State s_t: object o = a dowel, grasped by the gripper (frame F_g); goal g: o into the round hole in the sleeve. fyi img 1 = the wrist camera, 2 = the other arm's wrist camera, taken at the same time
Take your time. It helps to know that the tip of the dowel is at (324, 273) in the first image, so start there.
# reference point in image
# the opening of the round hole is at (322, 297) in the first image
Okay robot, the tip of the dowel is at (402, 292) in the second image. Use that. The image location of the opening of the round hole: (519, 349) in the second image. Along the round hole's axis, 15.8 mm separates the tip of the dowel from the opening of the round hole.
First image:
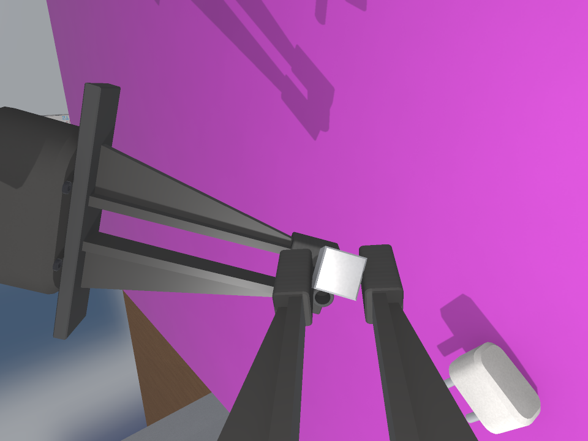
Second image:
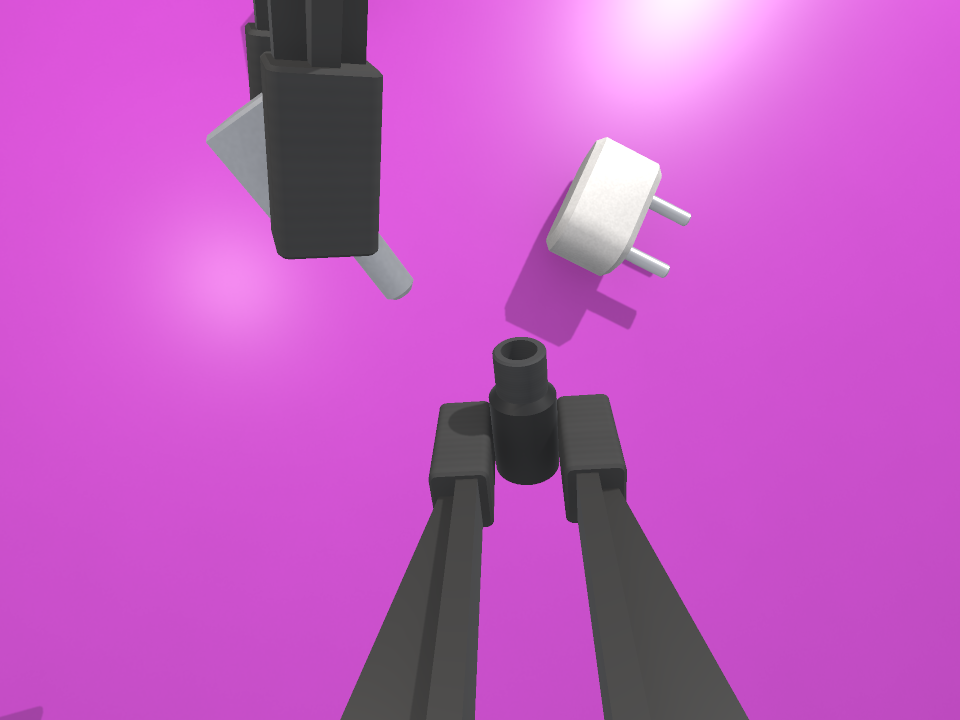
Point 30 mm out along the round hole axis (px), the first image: (326, 339)
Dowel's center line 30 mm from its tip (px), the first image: (338, 273)
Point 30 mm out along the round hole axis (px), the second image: (506, 184)
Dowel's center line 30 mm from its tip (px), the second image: (275, 127)
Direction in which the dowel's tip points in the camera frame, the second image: [0.52, 0.70, 0.49]
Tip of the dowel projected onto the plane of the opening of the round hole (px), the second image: (417, 373)
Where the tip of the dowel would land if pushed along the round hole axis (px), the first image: (323, 256)
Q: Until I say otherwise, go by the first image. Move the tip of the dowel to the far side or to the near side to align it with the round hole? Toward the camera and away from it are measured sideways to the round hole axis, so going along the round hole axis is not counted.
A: Far side
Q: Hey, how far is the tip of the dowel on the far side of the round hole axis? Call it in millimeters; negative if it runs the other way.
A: -18.4
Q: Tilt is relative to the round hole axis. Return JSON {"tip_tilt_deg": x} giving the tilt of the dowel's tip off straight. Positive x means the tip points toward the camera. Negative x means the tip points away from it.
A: {"tip_tilt_deg": -25}
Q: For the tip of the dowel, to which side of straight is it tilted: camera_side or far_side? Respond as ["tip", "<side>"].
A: ["tip", "far_side"]
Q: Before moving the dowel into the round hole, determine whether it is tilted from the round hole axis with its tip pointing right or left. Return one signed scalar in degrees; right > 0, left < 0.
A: -7
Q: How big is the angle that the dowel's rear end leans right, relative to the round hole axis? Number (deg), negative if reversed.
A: 7
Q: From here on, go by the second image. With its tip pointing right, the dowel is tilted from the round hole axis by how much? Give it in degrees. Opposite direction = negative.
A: 26
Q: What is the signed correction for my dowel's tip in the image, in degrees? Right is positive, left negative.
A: -26°
